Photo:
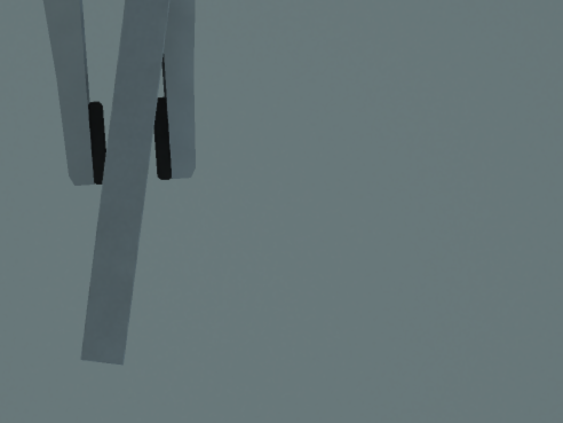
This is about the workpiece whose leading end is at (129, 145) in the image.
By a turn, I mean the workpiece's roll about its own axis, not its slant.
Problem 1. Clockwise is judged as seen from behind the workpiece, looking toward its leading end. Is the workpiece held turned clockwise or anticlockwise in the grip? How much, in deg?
anticlockwise, 11.4°
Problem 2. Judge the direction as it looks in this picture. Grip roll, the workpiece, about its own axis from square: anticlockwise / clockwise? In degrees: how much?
clockwise, 11.4°
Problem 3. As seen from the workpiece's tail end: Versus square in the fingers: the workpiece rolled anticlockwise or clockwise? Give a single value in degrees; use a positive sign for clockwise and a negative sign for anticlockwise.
-11.4
